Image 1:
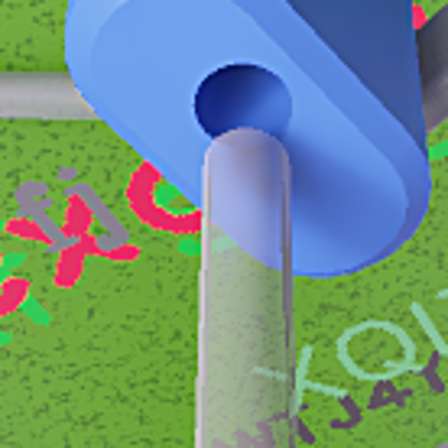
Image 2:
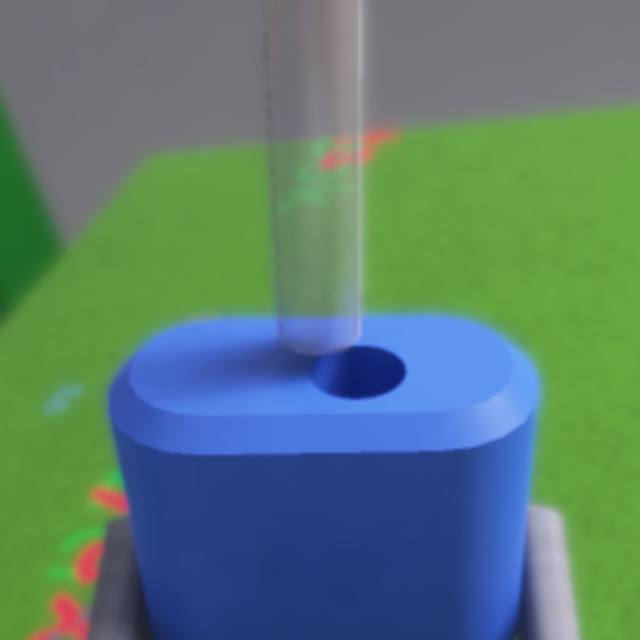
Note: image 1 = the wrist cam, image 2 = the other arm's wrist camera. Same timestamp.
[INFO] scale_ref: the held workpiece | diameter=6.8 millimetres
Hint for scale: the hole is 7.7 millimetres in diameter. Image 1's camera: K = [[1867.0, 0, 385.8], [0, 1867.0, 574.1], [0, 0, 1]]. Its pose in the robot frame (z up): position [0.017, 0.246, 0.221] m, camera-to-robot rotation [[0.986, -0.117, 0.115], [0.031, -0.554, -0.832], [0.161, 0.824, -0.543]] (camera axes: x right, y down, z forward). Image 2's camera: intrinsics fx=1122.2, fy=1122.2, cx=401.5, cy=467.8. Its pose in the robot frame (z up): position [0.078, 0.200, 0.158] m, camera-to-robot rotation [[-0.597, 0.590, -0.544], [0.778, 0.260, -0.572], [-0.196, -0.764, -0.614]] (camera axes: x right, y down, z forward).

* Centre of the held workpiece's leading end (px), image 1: [246, 166]
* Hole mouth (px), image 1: [243, 106]
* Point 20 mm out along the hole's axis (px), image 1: [242, 267]
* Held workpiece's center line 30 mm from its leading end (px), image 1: [246, 413]
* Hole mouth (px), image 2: [357, 371]
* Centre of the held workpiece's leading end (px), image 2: [318, 330]
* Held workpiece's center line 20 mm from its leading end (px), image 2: [312, 80]
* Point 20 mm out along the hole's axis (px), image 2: [349, 124]
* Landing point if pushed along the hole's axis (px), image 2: [319, 355]
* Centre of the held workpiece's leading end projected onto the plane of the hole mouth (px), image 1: [246, 148]
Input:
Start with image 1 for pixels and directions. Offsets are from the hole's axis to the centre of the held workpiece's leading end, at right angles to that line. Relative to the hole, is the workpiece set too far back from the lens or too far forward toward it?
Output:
Too far back from the lens, 3.8 mm.
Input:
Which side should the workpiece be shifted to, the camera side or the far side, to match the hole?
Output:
The camera side, 3.8 mm.
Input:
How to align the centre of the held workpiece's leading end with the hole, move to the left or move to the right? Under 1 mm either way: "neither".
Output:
neither
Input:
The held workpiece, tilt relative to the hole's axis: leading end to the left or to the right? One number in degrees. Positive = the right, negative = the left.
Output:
0
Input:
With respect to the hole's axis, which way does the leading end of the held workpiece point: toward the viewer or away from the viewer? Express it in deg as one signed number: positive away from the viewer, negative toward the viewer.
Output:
2
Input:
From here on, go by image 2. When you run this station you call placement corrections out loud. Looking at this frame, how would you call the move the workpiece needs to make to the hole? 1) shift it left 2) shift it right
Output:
2
